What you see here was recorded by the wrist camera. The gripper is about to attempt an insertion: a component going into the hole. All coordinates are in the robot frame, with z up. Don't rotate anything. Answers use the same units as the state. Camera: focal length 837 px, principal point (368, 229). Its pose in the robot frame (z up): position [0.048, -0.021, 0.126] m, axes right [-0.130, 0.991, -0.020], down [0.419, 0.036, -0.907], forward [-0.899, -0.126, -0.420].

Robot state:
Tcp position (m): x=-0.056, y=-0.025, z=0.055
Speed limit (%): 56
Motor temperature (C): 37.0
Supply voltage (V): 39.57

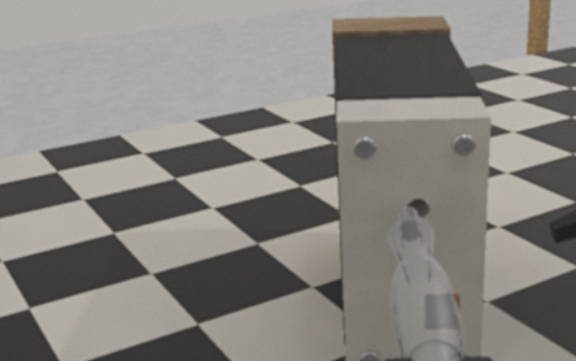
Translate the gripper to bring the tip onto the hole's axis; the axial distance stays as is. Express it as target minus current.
x=0.000, y=0.002, z=0.000
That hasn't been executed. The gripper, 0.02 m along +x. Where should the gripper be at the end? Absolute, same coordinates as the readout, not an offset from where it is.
x=-0.036, y=-0.025, z=0.055
